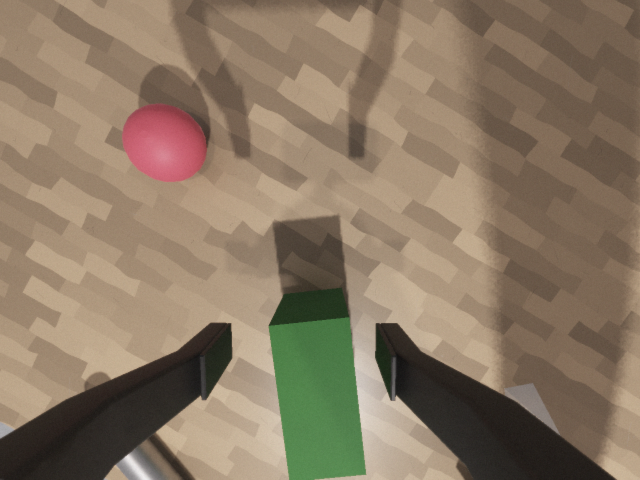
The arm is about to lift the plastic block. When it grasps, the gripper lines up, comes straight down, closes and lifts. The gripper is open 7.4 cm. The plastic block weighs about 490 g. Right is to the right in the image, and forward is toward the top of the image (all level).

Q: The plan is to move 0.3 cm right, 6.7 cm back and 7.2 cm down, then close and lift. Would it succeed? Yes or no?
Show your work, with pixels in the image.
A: Open fingertips: (267, 381) and (361, 381)
Their height above the table: 5.8 cm
Way in: clear.
The fingers overlap it by 2.2 cm from their tips.
Width at the pads: 5.8 cm
Once gripped, the pads press on it about 5° from head-on.
Weight: about 490 g
Center of mass: (319, 371), 0.2 cm horizontally from the middle of where it's gripped
The pads can hold that.
Answer: Yes

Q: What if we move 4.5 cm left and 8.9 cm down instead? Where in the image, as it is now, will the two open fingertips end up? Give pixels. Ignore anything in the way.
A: (212, 292) and (301, 292)

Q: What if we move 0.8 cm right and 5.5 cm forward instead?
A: (244, 235) and (392, 235)
